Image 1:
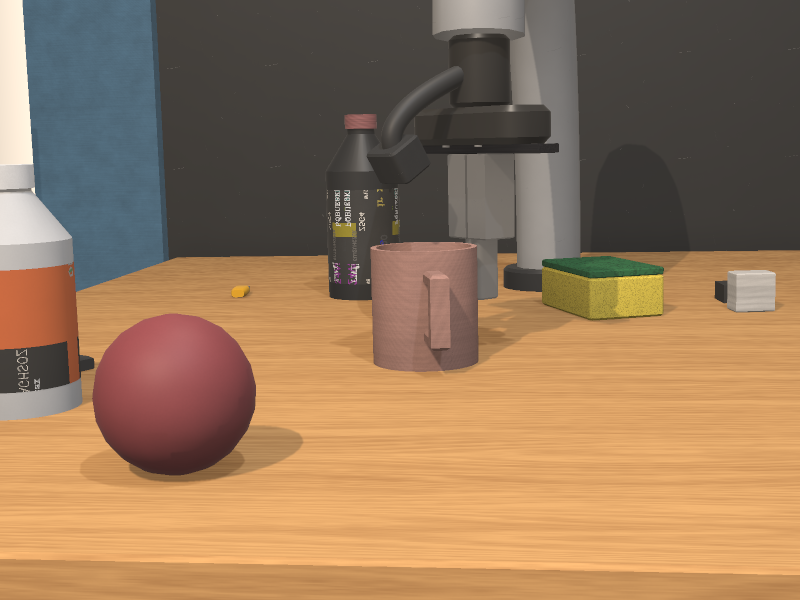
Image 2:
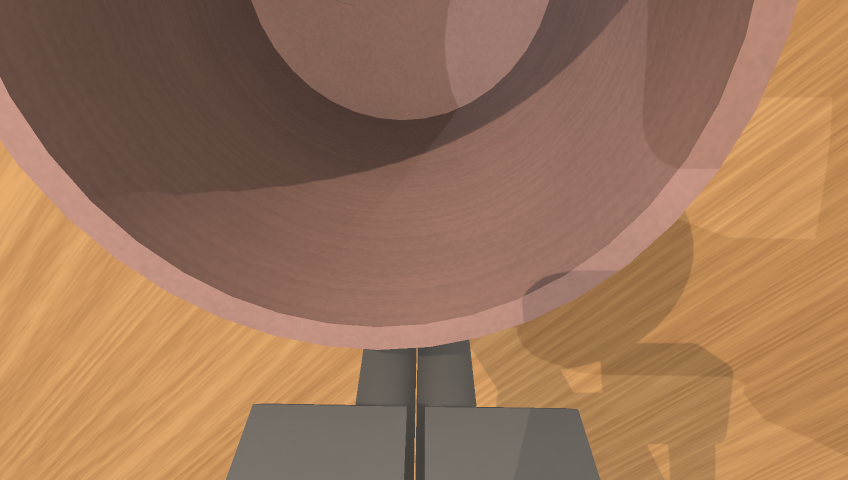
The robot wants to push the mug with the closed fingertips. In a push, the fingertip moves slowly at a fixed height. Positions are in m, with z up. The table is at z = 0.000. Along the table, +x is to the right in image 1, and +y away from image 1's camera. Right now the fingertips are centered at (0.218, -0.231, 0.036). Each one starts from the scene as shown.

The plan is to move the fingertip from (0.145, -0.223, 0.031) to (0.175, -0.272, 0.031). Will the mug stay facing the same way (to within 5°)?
Yes

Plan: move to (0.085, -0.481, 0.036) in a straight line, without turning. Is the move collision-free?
No.

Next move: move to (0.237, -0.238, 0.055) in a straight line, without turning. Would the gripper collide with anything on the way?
No.

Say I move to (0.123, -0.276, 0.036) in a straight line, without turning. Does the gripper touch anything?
Yes.

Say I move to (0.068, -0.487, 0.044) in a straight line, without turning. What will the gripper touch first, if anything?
The mug
